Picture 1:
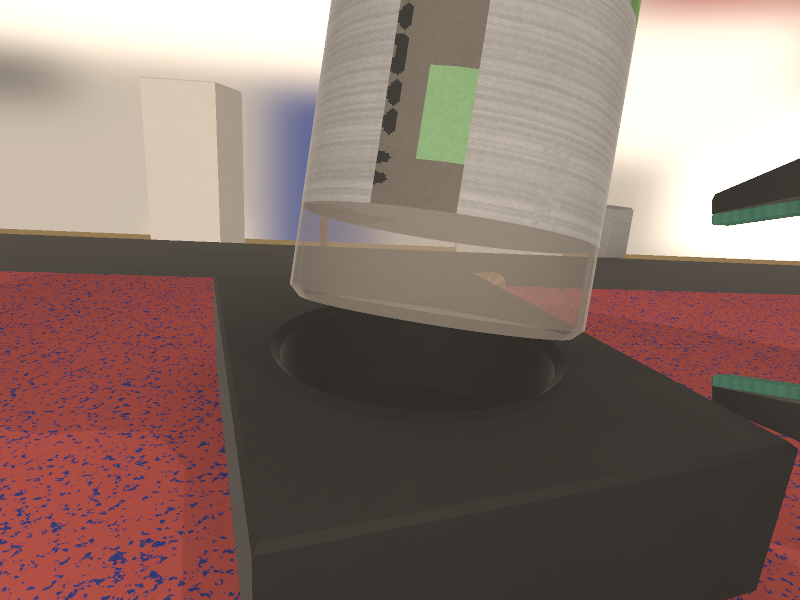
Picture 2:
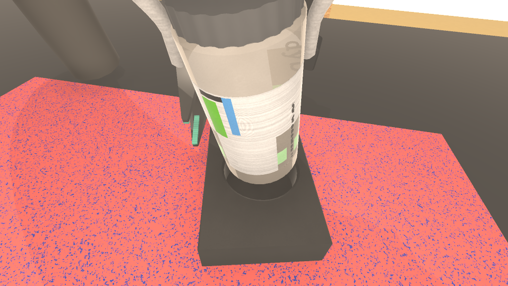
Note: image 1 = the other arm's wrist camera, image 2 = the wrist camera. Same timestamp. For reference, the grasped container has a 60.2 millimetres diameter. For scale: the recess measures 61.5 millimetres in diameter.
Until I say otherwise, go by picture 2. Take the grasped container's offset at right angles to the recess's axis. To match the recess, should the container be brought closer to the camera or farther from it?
Closer
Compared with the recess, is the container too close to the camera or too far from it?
Too far
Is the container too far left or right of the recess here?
left
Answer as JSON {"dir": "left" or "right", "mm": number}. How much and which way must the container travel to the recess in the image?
{"dir": "right", "mm": 1.0}
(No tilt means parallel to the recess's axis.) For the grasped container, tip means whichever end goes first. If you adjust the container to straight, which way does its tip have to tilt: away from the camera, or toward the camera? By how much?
Toward the camera, 13 degrees
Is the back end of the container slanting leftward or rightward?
It slants leftward.
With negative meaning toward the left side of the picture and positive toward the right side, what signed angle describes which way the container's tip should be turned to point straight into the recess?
-8°
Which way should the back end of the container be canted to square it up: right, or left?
It should be canted right.
